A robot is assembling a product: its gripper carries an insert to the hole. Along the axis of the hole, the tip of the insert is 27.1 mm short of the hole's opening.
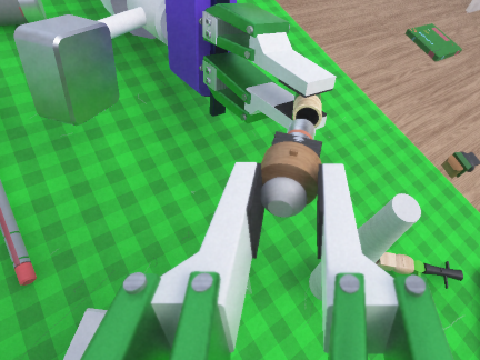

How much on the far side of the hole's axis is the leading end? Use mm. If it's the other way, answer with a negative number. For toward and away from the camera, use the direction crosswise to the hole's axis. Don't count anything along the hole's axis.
-9.3
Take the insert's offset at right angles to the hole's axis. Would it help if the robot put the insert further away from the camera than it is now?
Yes
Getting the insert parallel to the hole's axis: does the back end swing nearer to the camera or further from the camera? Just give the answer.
Nearer
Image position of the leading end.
(302, 129)
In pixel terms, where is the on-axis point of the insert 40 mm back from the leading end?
(283, 196)
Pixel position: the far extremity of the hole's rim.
(306, 127)
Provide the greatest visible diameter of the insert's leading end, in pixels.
26 px
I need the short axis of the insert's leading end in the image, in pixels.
20 px
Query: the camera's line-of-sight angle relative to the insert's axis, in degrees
39 degrees
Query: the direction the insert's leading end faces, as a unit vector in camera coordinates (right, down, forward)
[0.13, -0.63, 0.76]
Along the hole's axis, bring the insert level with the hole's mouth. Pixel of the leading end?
(303, 101)
